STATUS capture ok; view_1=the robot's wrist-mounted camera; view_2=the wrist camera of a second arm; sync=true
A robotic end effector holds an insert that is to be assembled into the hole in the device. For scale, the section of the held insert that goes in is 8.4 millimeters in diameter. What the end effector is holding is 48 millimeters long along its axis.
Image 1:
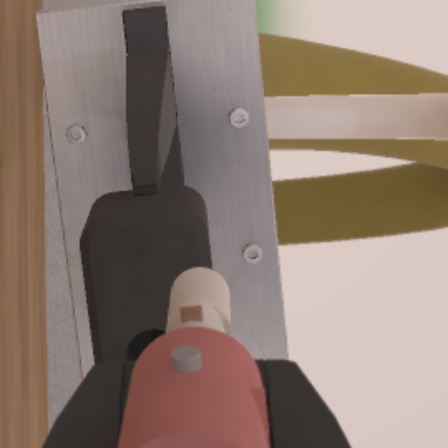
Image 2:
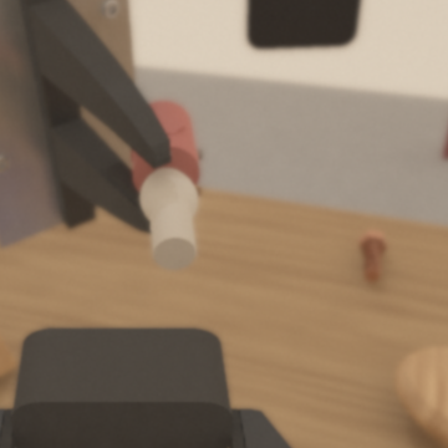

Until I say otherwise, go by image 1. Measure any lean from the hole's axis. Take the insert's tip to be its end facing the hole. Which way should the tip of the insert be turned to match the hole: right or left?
Left

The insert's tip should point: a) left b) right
a

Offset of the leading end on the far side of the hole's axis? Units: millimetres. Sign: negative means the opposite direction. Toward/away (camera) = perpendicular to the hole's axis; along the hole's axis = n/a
-19

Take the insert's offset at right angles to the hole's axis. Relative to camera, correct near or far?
Far

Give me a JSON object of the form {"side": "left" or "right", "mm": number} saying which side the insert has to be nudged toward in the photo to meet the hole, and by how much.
{"side": "left", "mm": 7}

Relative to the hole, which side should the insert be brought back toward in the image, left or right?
Left

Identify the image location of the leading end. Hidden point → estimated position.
(200, 294)

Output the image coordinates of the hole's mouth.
(154, 358)

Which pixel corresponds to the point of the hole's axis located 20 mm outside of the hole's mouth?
(148, 423)

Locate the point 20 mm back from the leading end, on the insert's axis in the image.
(197, 361)

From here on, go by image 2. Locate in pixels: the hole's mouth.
(77, 362)

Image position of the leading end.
(174, 254)

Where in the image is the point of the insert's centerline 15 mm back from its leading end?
(169, 206)

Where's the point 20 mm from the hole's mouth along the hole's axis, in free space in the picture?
(82, 282)

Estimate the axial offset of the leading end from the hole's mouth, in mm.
18 mm

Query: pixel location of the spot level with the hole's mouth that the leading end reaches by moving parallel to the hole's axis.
(181, 327)

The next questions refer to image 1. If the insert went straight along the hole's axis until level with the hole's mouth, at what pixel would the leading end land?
(198, 250)
